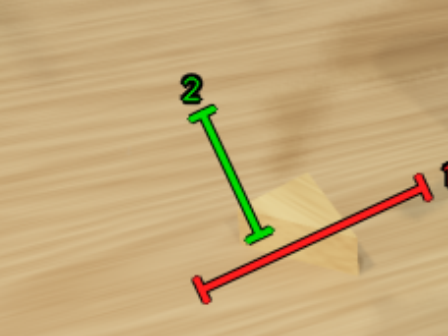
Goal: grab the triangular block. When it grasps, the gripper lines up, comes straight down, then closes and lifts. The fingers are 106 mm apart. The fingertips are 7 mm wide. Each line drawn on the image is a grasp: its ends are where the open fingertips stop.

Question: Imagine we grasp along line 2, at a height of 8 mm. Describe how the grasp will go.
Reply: A finger hits the triangular block on the way in.
